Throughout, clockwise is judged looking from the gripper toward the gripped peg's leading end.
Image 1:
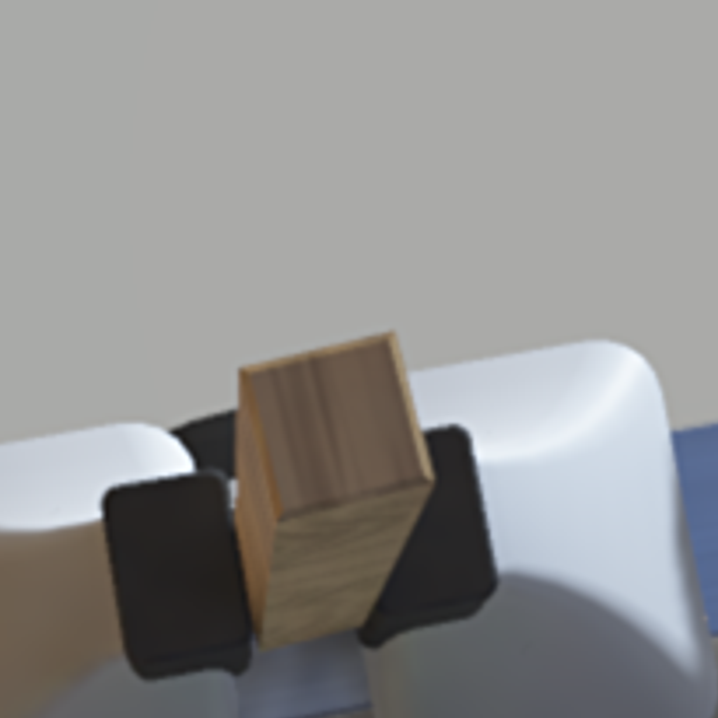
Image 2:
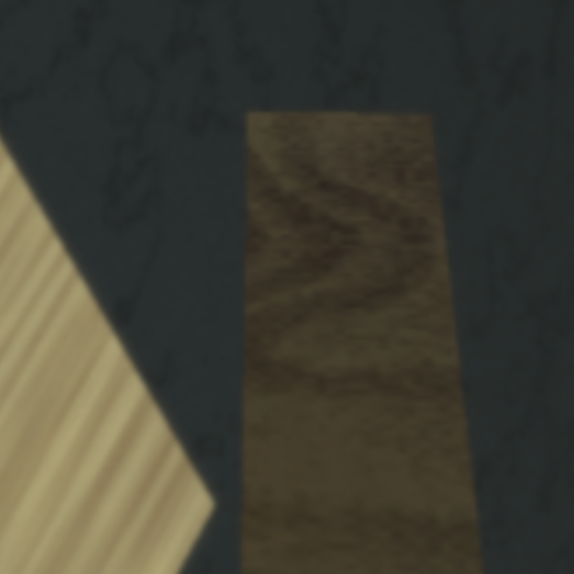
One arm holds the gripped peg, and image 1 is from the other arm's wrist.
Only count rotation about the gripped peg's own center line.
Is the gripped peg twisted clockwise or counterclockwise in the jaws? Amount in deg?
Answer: Clockwise, 4°

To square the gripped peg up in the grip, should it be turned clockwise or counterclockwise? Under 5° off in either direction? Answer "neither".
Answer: neither

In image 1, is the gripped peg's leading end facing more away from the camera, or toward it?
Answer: Toward
